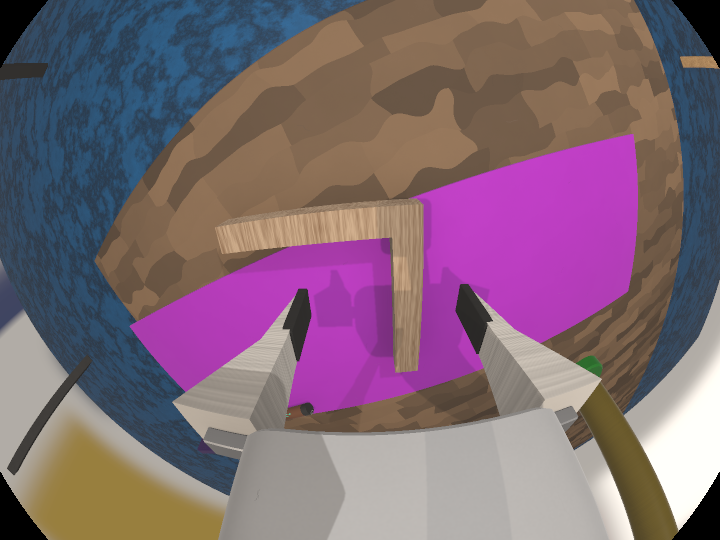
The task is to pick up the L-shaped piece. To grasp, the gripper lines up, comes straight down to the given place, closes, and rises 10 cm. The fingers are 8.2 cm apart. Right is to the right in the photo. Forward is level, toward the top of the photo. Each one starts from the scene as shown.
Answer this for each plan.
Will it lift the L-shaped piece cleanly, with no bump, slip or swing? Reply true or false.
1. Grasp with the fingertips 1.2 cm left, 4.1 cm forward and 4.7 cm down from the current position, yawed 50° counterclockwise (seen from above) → false
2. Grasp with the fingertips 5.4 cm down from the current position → true
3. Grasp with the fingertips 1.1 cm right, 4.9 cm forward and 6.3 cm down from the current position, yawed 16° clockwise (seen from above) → false
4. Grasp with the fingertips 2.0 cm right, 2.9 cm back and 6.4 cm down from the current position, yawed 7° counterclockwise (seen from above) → true
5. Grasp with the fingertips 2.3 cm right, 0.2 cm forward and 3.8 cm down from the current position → false
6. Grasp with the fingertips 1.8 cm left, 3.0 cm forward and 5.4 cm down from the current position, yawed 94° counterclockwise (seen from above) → true
